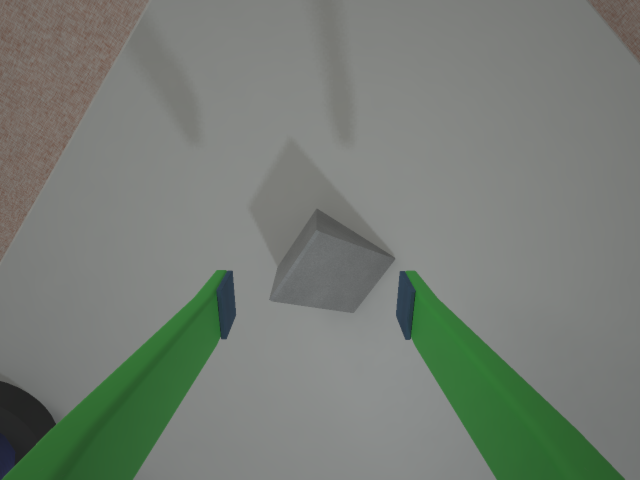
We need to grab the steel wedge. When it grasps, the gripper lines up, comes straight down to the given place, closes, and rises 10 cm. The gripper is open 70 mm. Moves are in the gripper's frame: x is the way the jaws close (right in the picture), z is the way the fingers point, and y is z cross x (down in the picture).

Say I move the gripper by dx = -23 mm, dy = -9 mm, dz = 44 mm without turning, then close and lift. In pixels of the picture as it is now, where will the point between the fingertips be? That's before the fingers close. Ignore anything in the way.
(272, 240)

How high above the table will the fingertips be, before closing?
26 mm

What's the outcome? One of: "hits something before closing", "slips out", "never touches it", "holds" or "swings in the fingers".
hits something before closing
